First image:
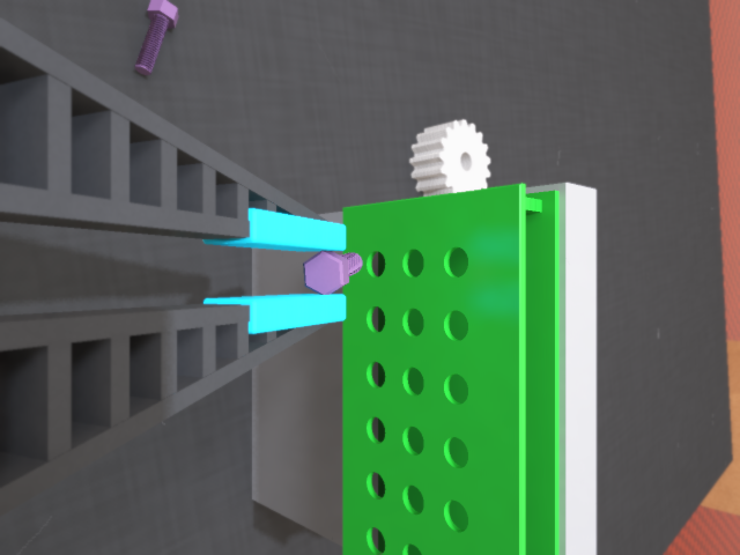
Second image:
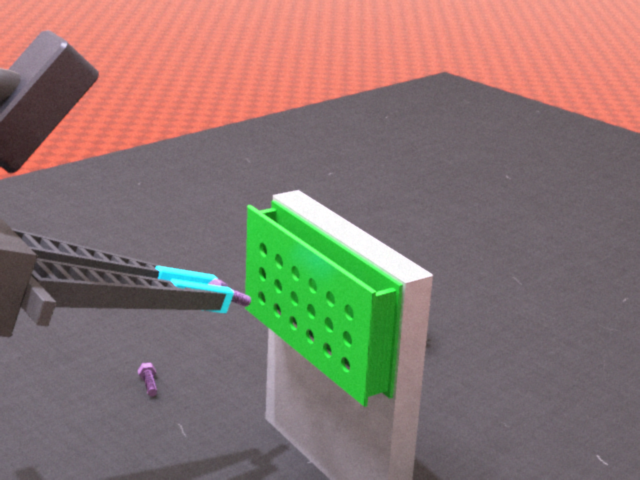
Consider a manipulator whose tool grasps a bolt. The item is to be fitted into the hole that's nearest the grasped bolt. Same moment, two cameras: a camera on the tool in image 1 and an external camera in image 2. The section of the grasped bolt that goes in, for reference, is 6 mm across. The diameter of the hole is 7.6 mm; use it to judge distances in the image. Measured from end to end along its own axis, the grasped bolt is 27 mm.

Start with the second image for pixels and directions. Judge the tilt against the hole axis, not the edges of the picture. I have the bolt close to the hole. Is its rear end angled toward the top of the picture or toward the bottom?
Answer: Top

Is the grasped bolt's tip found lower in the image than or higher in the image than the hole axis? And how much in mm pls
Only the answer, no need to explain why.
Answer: Higher, 0.1 mm

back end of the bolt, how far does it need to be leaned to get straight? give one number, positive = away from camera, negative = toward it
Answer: +25°

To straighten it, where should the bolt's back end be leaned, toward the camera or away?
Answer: It should be leaned away from the camera.
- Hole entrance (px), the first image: [375, 264]
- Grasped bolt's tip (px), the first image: [352, 263]
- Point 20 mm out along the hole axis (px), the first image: [320, 263]
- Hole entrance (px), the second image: [261, 297]
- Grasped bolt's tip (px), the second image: [247, 301]
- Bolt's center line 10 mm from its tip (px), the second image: [234, 296]
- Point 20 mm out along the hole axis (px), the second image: [228, 306]
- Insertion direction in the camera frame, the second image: [0.83, -0.19, 0.52]
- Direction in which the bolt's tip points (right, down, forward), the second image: [0.59, 0.30, 0.75]
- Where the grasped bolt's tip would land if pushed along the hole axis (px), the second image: [261, 297]
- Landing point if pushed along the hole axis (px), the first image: [375, 263]
